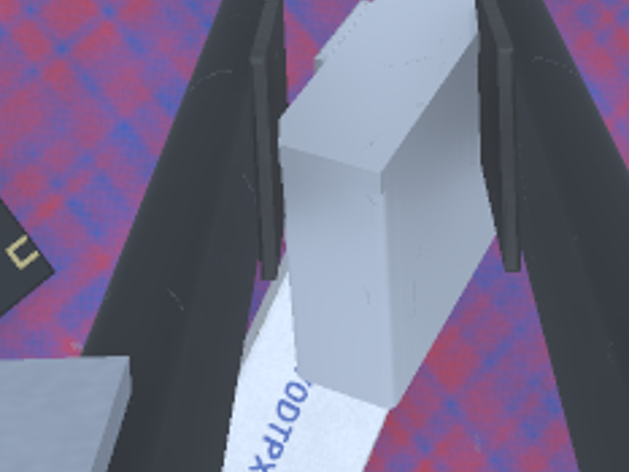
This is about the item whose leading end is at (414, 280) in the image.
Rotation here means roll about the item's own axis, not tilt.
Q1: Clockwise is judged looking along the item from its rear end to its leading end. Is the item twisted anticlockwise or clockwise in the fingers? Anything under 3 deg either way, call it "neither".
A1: Clockwise

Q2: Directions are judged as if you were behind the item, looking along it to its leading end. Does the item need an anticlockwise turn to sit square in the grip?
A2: Yes

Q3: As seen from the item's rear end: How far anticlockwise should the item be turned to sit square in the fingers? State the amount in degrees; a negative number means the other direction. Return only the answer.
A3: +26
